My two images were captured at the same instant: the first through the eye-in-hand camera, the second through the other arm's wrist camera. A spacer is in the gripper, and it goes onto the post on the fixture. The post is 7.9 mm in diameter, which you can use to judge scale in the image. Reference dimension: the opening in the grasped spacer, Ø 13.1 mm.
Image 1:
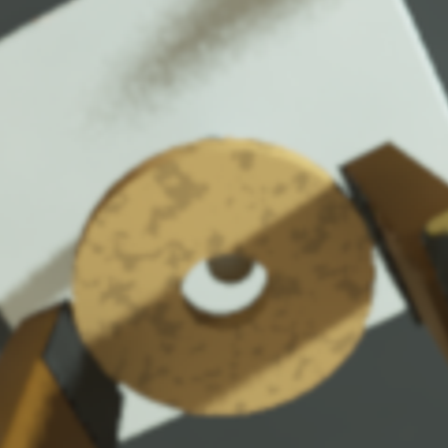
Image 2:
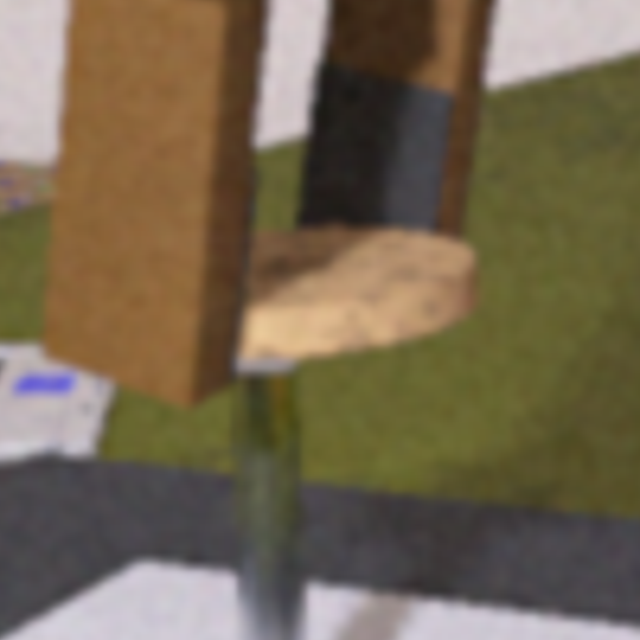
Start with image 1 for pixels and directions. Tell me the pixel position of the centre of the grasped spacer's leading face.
(222, 275)

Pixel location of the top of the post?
(230, 263)

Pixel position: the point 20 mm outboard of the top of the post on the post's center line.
(241, 331)

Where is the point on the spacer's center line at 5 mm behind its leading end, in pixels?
(225, 291)

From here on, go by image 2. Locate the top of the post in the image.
(262, 364)

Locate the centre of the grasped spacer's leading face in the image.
(279, 312)

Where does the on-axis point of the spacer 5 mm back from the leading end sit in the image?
(276, 269)

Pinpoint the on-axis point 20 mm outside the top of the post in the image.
(255, 192)

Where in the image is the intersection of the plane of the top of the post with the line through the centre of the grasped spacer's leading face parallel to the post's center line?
(281, 363)

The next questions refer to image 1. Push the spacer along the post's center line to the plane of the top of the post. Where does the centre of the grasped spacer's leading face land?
(220, 256)

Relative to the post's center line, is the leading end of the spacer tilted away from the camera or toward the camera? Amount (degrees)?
1° toward

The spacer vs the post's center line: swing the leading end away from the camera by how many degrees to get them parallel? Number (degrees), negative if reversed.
1

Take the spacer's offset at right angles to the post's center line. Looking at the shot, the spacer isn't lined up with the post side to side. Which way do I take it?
Right

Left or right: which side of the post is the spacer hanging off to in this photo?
left

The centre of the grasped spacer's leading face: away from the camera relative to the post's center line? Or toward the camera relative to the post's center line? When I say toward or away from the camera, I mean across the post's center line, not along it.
toward

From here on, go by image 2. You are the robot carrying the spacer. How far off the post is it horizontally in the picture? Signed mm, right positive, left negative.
+2.2 mm

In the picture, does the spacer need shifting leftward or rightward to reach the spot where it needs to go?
It needs shifting leftward.
